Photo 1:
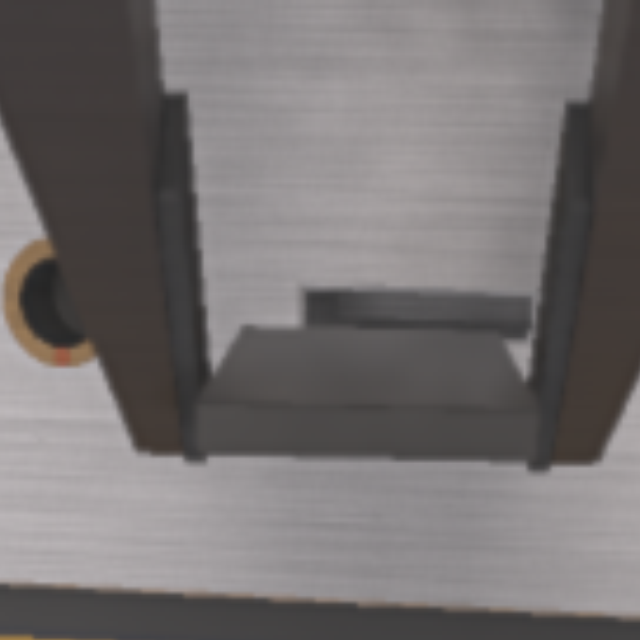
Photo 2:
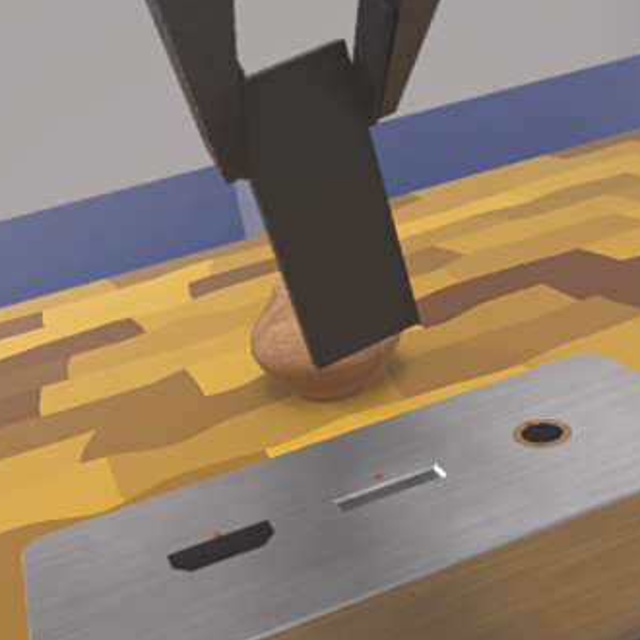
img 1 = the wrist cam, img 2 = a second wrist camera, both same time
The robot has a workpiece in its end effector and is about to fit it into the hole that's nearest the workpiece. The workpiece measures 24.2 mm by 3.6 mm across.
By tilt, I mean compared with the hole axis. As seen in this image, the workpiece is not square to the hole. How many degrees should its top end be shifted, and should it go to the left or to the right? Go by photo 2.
7 degrees, to the right
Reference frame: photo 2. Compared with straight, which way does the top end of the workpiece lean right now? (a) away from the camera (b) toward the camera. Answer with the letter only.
b
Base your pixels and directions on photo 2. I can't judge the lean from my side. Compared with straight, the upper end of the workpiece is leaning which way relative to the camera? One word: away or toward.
toward
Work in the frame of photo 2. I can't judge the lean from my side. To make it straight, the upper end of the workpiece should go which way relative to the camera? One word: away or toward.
away
